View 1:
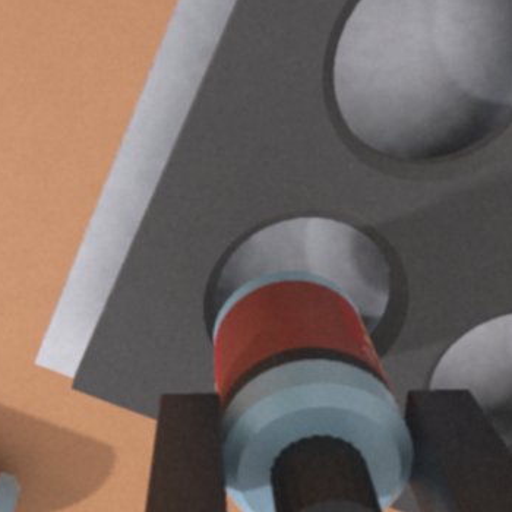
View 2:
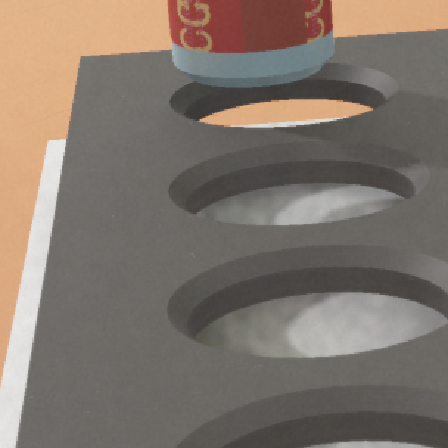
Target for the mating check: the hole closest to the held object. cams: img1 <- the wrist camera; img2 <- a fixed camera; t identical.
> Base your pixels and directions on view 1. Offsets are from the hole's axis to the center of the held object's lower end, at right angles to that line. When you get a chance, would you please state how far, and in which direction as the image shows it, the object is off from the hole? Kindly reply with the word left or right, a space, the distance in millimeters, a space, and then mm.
left 4 mm

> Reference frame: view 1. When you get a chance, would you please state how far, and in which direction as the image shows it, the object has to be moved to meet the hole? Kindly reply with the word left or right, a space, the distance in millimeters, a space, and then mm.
right 4 mm

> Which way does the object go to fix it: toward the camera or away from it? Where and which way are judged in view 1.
Toward the camera, 2 mm.
